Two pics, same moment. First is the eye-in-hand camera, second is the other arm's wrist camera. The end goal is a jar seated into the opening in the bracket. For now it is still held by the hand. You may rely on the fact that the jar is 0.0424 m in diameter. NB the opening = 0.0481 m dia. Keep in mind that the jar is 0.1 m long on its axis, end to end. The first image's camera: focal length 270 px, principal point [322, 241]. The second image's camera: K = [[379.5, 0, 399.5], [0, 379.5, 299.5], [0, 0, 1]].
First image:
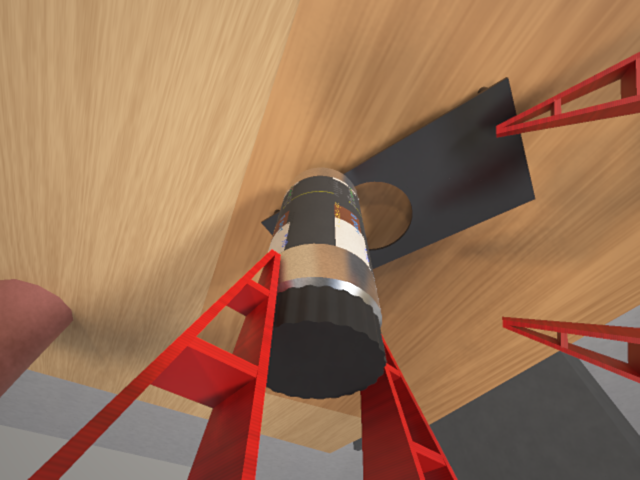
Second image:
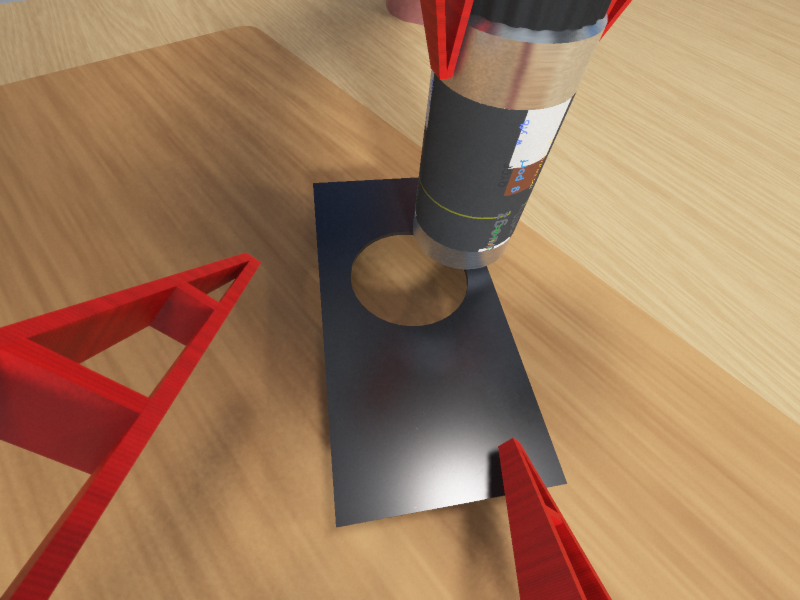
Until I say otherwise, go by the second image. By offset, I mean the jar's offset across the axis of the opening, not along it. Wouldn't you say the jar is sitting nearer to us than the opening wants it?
No
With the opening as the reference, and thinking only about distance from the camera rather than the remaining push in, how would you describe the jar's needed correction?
Closer to the camera
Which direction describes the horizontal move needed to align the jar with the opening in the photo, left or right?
Left
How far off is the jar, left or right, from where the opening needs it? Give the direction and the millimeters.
16.9 mm right
